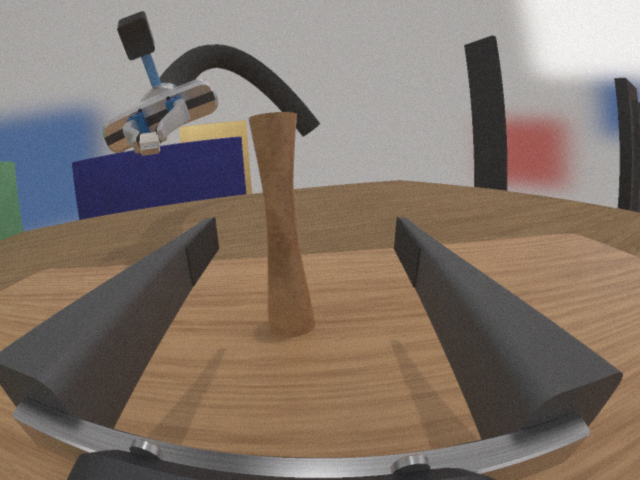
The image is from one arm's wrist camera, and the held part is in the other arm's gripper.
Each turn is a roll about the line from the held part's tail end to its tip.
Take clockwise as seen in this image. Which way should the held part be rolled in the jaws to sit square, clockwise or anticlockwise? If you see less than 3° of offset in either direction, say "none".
Anticlockwise
